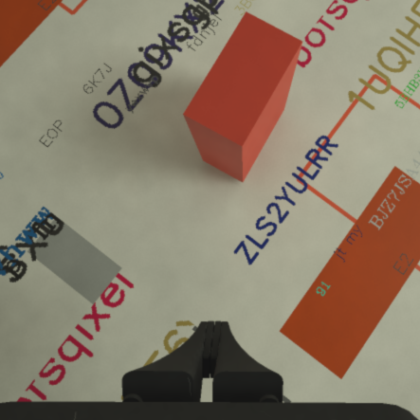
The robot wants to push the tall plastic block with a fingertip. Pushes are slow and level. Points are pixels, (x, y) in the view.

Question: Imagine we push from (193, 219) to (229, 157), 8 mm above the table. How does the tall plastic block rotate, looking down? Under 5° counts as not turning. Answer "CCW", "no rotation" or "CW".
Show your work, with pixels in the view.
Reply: In the view, it goes mostly up.
The center of mass is at (244, 111). Projected to the push's height, it's at (244, 131).
The push's line passes through the center of mass.
Pushing up, through the center of mass, slides it with almost no turn.
Answer: no rotation
